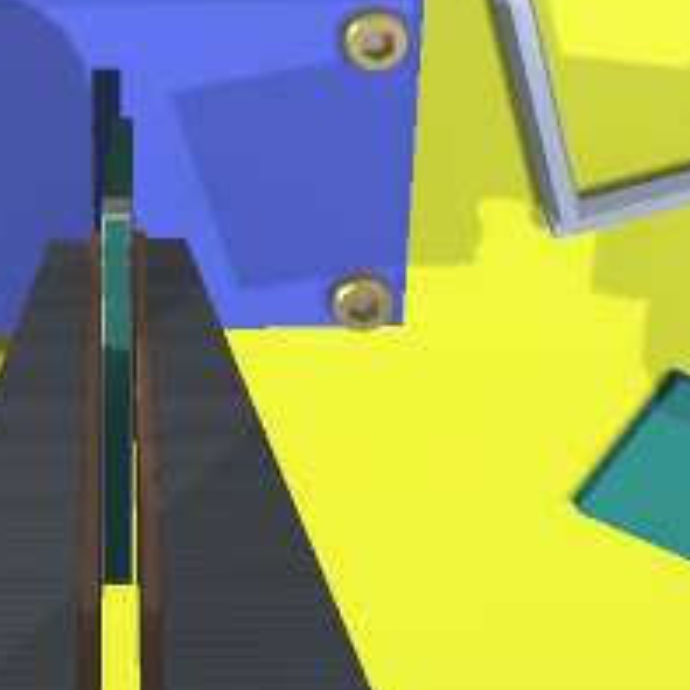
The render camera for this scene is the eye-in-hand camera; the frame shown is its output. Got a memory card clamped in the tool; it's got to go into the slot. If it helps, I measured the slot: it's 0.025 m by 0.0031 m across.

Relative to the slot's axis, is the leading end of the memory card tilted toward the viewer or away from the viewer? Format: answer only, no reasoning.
Away

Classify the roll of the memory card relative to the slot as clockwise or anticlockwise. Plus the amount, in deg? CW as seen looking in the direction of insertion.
0.5 degrees clockwise

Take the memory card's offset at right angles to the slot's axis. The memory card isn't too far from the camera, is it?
Yes, it is.

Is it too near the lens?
No
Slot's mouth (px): (107, 173)
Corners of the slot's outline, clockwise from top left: (90, 68), (120, 67), (123, 272), (95, 273)
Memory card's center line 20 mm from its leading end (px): (119, 327)
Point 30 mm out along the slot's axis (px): (105, 401)
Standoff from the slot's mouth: 10.4 mm
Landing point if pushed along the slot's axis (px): (122, 179)
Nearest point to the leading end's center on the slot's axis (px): (106, 237)
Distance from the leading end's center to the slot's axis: 1.8 mm
